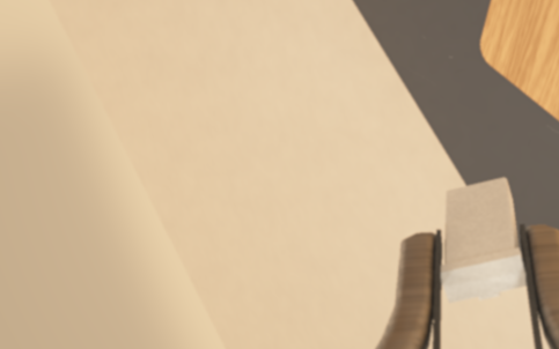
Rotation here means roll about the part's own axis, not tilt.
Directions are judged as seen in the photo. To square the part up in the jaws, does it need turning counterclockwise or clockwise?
clockwise
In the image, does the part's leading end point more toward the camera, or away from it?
away
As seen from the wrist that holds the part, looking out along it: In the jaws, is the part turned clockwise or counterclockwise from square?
counterclockwise
